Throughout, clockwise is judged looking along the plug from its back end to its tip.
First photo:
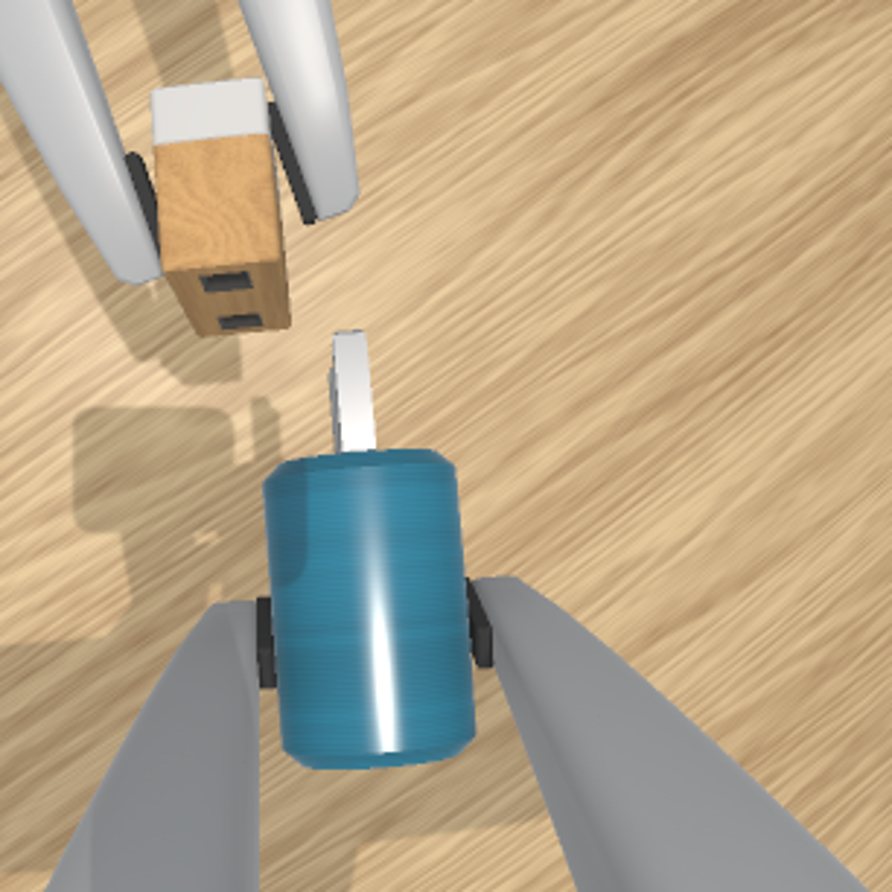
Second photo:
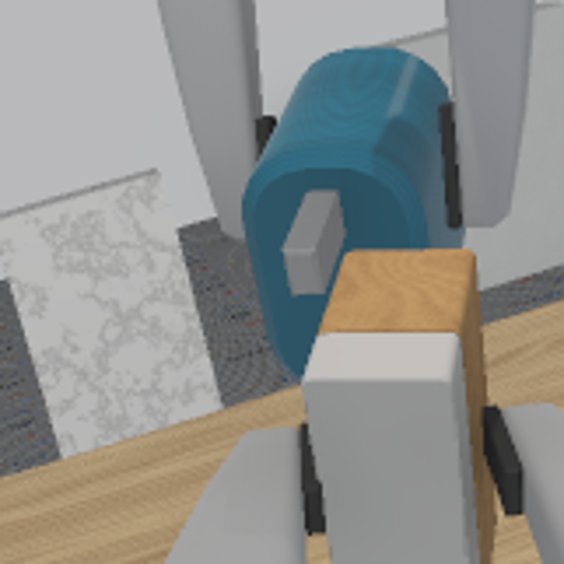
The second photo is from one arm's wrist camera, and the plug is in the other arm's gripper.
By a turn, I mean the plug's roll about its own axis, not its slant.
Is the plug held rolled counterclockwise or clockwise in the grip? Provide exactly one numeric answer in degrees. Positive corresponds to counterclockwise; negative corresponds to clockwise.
0
